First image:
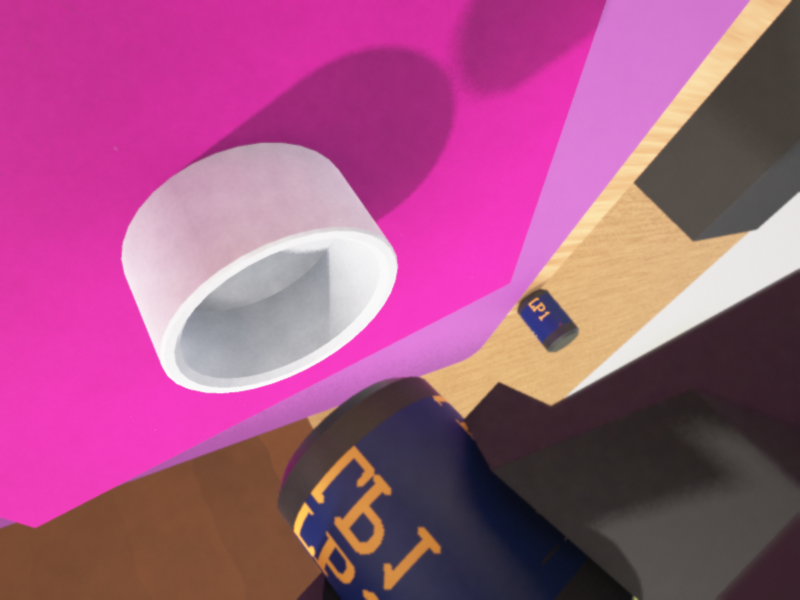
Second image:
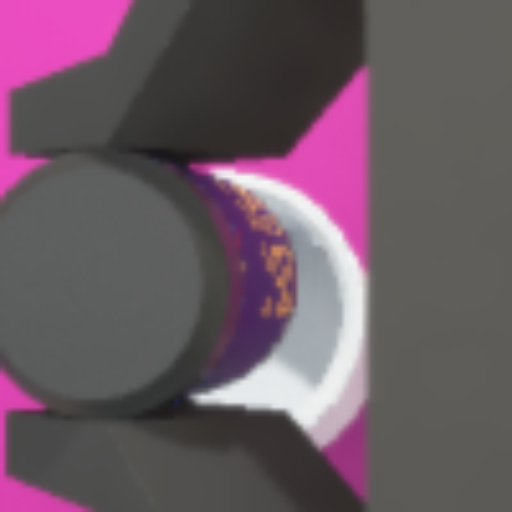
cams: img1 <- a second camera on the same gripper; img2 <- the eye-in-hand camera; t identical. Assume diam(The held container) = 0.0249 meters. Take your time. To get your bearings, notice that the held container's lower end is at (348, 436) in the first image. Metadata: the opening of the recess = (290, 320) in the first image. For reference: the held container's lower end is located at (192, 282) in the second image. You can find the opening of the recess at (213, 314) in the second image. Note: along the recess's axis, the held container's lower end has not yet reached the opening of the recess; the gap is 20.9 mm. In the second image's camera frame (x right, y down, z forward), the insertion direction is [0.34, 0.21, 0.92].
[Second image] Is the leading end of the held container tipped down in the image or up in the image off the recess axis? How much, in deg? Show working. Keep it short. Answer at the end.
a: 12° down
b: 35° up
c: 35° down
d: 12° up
Leading end at (192, 282)
30 mm back along its center line: (112, 283)
If it were straight, that would be at (119, 220)
The difference has a component of 61.2 px down in the image
At about 10.25 px/mm, that's 61.2 / 10.25 = 6.0 mm
Its tail end leans asin(6.0 / 30) = 12° that way, so its leading end points up in the image
Final answer: d
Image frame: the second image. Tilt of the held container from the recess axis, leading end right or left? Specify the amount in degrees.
Right, 2°
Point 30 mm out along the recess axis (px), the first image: (388, 498)
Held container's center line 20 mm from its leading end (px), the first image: (454, 559)
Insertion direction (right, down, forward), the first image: [-0.50, -0.75, 0.43]
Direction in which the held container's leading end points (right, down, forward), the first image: [-0.66, -0.62, 0.43]
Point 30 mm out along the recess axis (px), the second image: (153, 265)
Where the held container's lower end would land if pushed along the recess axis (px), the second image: (230, 315)
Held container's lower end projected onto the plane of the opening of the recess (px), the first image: (283, 315)
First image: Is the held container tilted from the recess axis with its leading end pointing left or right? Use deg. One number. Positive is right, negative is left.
-11
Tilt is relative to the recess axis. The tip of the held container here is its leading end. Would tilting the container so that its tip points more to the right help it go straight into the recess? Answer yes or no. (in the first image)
yes
